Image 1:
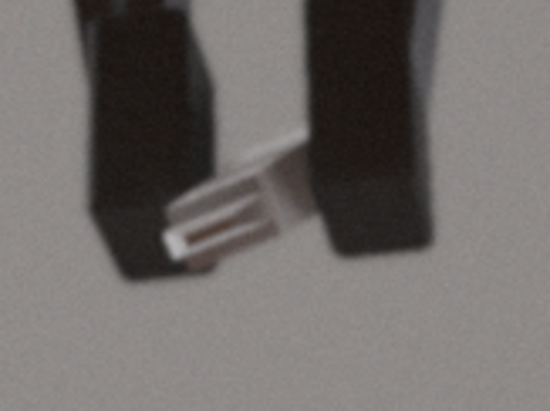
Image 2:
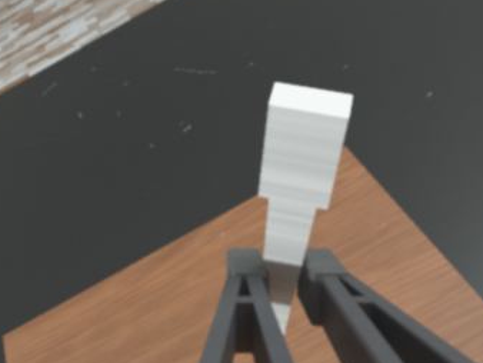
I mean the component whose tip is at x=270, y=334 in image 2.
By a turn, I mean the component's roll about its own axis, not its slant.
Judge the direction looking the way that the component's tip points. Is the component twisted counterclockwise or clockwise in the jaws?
Clockwise
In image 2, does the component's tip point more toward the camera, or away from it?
Away
